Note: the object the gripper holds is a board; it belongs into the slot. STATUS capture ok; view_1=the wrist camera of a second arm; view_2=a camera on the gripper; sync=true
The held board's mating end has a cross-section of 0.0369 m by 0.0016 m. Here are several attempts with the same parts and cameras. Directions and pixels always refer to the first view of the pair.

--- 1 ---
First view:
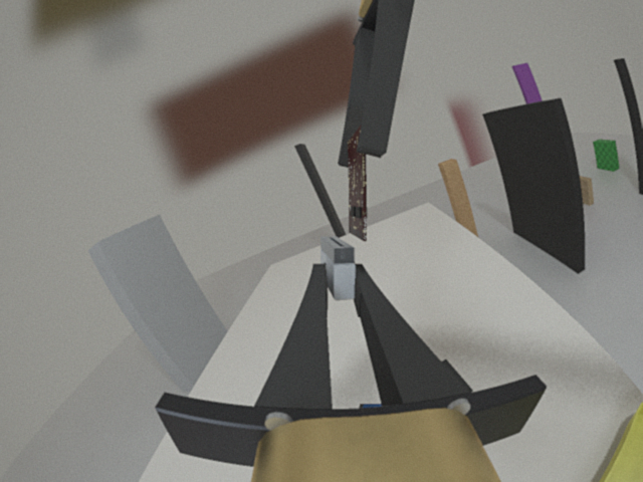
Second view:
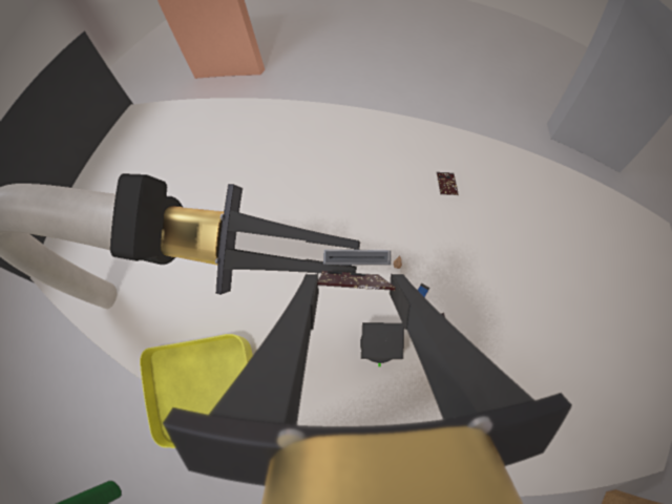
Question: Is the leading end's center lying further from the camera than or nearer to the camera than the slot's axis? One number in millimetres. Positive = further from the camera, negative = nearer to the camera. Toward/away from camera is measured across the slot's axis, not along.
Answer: -2

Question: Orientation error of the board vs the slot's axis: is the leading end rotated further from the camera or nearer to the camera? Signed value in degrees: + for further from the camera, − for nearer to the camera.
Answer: 0

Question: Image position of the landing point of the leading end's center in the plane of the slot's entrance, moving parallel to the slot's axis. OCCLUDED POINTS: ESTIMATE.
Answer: [356, 241]

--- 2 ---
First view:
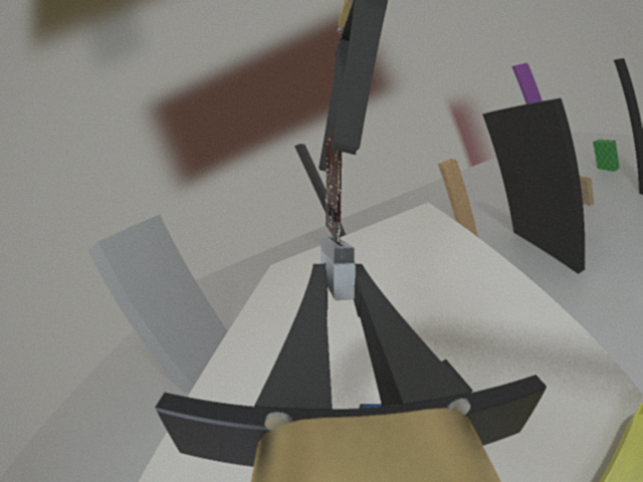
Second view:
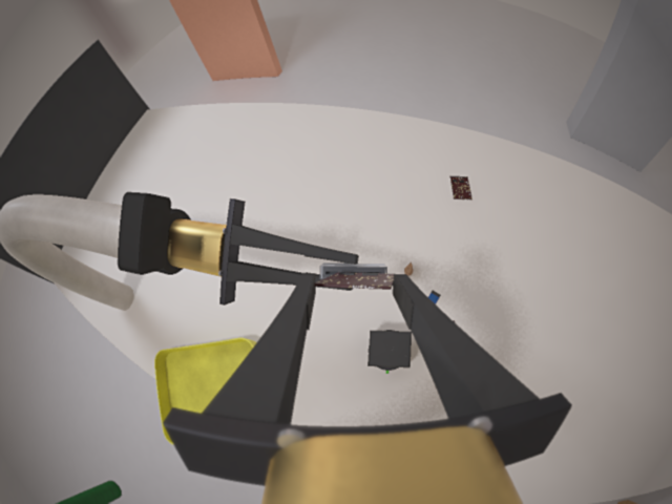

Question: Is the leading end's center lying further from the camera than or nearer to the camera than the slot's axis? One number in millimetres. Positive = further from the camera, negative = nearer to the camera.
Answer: 9

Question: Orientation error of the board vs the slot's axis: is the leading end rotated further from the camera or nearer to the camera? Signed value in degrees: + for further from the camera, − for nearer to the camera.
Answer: 10

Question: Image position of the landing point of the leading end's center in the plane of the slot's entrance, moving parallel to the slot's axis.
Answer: [331, 239]

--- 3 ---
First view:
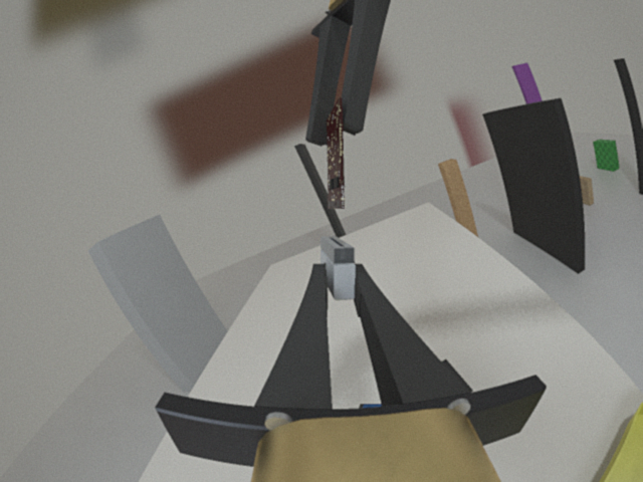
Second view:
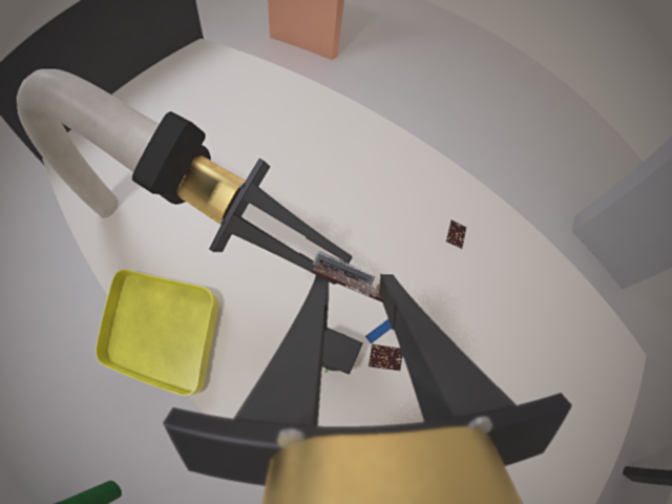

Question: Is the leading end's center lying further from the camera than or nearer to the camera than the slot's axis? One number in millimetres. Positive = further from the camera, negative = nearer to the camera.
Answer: 0

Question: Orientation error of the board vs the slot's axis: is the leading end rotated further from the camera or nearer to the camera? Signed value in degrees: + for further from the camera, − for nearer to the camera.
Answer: 0

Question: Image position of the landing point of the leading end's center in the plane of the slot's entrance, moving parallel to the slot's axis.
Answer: [335, 241]

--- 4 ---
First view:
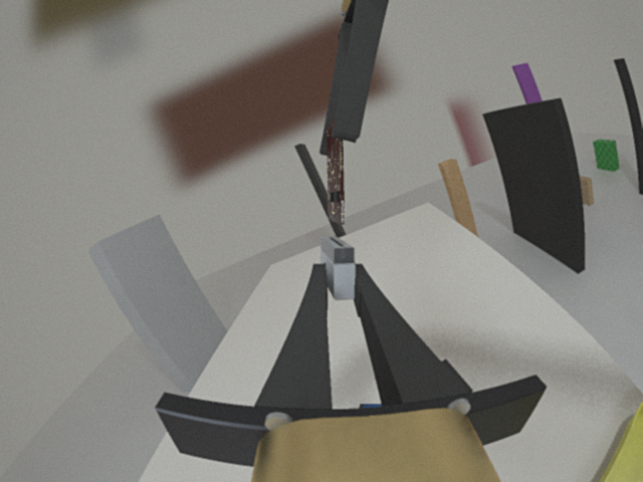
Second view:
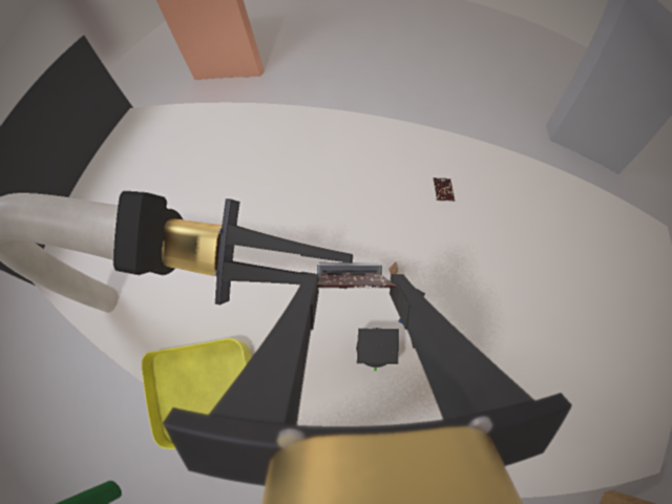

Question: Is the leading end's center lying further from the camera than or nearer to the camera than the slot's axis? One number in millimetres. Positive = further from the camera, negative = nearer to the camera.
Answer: 0

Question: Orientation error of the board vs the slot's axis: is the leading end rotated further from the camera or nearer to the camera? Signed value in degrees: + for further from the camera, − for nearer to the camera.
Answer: 0

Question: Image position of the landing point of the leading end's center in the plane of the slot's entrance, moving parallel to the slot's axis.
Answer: [335, 241]
